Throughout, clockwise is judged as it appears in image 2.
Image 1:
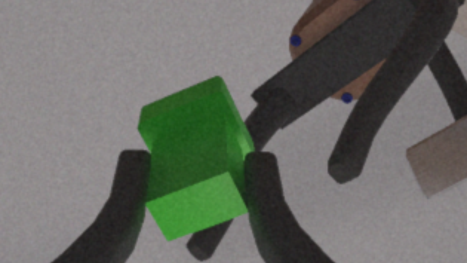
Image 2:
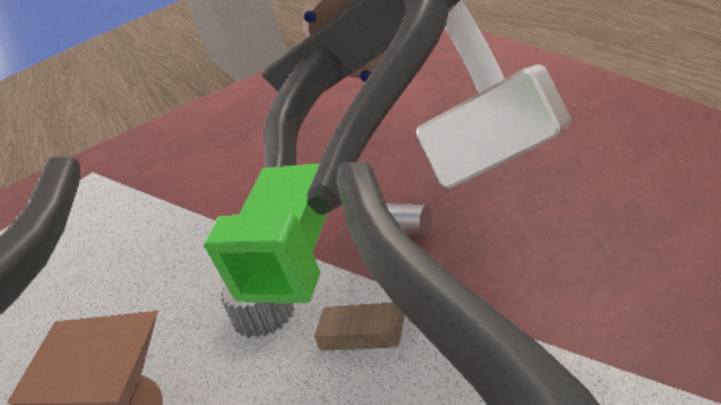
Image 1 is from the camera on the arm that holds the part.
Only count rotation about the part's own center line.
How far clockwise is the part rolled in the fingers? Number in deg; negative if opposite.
25
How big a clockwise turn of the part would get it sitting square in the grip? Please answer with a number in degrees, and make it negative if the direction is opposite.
-25
